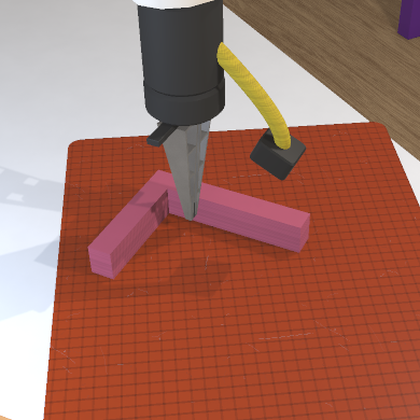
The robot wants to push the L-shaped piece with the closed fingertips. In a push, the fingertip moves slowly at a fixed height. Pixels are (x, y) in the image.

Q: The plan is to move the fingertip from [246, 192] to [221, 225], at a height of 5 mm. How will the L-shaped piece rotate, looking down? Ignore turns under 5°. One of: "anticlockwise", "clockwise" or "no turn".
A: clockwise
